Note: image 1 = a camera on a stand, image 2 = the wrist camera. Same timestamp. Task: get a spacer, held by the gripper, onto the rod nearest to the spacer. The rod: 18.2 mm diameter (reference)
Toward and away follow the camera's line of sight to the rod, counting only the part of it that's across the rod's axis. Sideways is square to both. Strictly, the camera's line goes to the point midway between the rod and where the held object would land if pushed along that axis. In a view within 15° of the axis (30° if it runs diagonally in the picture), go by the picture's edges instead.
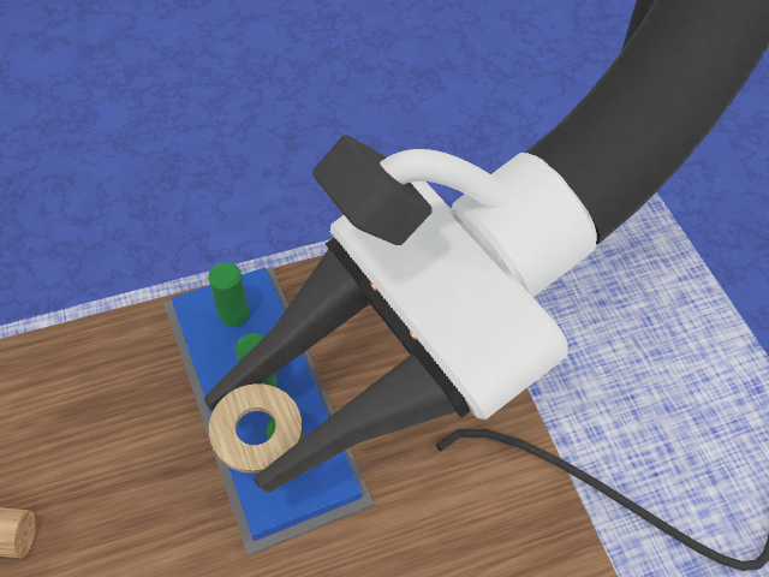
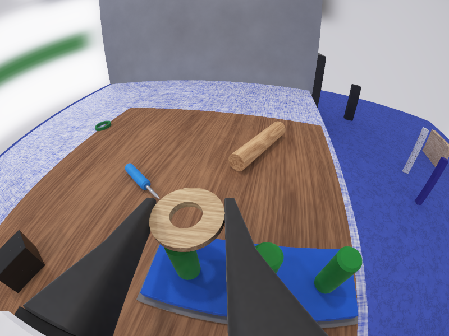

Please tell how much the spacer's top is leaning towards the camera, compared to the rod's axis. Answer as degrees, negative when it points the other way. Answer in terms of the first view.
4

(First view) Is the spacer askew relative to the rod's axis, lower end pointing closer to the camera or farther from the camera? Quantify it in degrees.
4° farther

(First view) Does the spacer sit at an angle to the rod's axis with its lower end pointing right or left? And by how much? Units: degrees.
1° left

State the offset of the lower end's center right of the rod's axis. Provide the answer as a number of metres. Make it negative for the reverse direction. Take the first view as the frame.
-0.0135

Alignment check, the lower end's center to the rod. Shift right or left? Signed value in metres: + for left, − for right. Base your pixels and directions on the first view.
-0.0135
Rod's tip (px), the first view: (284, 428)
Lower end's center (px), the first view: (256, 429)
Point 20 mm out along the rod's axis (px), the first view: (280, 409)
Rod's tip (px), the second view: (177, 240)
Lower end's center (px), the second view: (187, 219)
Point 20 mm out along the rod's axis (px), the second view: (170, 220)
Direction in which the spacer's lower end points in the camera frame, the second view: [0.07, 0.78, 0.62]
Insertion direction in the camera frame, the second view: [0.01, 0.78, 0.62]
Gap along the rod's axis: 0.0045 m
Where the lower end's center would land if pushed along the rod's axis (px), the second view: (188, 223)
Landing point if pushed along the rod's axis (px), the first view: (257, 433)

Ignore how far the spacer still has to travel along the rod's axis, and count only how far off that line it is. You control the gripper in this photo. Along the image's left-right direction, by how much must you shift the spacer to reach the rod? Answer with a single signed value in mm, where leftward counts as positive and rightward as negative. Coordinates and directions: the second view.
+8.9 mm

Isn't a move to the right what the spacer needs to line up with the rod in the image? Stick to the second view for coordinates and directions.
No
